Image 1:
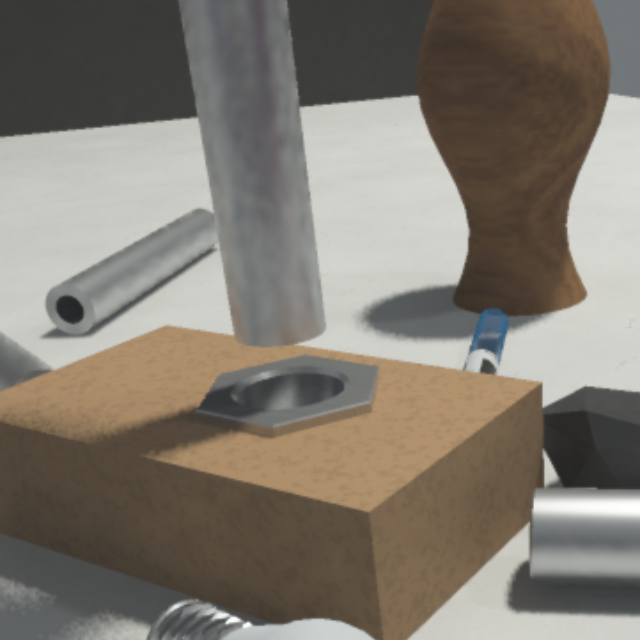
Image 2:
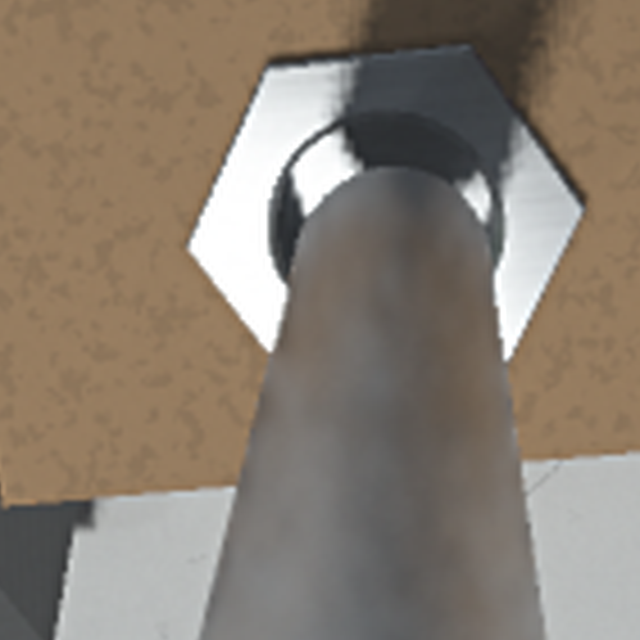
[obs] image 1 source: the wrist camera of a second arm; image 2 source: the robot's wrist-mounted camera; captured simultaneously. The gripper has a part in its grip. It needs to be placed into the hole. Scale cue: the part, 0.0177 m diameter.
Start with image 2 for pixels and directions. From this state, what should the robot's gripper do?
It's lined up and straight, so slide it straight in.
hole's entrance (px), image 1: (290,386)
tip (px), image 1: (280,332)
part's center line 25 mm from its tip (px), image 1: (261,199)
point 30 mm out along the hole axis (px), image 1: (268,234)
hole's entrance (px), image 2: (385,229)
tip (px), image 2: (392,261)
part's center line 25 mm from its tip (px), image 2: (388,343)
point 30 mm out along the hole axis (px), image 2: (379,316)
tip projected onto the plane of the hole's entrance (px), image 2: (393,232)
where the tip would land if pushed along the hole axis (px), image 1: (288,385)
